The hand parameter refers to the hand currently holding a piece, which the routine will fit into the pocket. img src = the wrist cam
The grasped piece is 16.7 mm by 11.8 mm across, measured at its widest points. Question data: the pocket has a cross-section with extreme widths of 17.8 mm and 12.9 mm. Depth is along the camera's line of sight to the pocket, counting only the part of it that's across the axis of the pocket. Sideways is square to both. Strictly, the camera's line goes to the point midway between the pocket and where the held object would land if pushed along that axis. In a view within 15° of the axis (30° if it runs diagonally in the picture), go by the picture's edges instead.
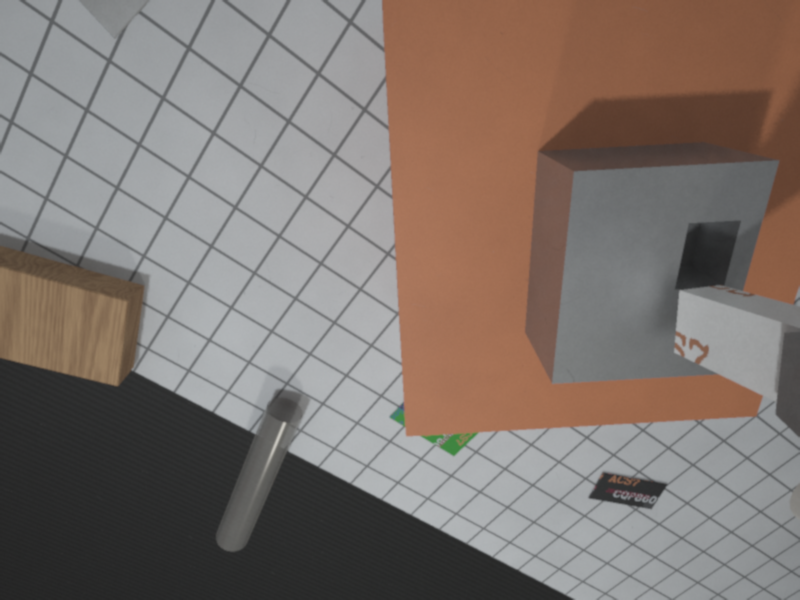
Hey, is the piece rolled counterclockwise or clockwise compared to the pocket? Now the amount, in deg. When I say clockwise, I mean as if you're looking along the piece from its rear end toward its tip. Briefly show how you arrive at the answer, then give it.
Across its tip, its midline runs from [693, 349] to [699, 287]
Matched to the pocket, that would run from [693, 349] to [699, 287]
So it's rolled about 0°
Answer: 0 degrees

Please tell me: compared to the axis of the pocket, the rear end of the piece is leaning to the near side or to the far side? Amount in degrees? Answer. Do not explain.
Far side, 2 degrees

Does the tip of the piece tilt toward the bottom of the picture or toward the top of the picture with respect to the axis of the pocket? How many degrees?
Down, 14 degrees

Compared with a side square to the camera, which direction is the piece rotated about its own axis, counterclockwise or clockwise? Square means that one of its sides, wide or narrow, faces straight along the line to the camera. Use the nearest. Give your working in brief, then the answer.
Across its tip, its midline runs from [693, 349] to [699, 287]
Square to the camera, that would run from [682, 348] to [711, 288]
So it's rolled about 24° counterclockwise
Answer: Counterclockwise
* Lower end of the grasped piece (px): [696, 318]
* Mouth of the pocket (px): [706, 255]
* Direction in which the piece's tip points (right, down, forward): [-0.19, -0.25, 0.95]
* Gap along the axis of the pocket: 4.5 mm
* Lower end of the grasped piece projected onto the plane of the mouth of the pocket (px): [687, 311]
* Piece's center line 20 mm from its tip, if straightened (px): [748, 361]
